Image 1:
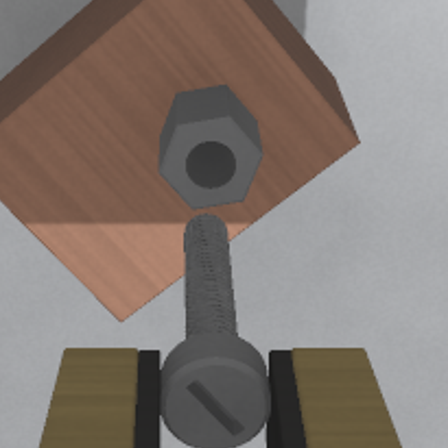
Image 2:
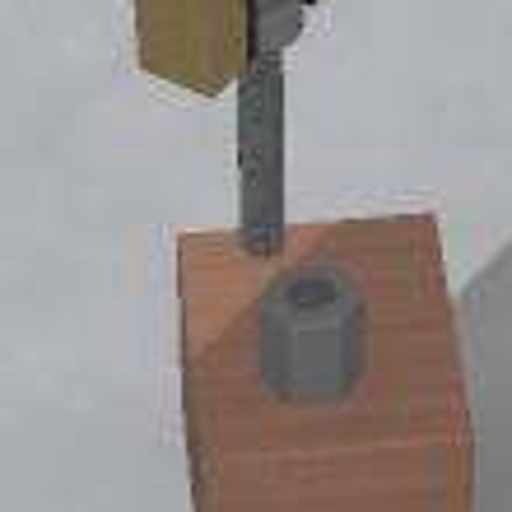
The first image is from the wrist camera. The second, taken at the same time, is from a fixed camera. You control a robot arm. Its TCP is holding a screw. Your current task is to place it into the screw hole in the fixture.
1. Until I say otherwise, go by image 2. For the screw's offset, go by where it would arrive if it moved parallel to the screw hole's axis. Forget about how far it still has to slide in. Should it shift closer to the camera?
Yes

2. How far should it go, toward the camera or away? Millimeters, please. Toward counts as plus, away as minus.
+5.2 mm

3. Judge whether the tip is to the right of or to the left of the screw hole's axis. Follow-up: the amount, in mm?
left, 6.1 mm

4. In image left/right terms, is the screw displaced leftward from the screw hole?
Yes

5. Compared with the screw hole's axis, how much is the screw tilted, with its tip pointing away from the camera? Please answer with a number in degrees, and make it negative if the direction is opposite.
0.0

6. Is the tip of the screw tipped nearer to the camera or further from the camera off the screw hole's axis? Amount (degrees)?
0.0°

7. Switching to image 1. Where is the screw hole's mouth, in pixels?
(210, 165)

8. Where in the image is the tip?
(205, 232)

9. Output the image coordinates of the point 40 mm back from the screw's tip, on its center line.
(214, 391)

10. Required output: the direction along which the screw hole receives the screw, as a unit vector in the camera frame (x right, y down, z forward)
[0.00, -0.48, 0.88]

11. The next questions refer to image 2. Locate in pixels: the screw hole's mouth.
(311, 293)

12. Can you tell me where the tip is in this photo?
(263, 246)

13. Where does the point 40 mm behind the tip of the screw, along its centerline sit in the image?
(258, 9)

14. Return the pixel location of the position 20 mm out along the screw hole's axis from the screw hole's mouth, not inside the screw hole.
(309, 177)

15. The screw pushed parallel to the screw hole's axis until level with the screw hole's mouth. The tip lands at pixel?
(263, 268)

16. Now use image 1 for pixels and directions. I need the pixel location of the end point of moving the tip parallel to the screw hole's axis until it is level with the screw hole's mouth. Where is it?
(205, 220)

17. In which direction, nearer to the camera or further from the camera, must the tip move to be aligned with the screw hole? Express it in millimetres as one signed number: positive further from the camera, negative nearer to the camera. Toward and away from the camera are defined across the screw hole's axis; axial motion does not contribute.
-8.0
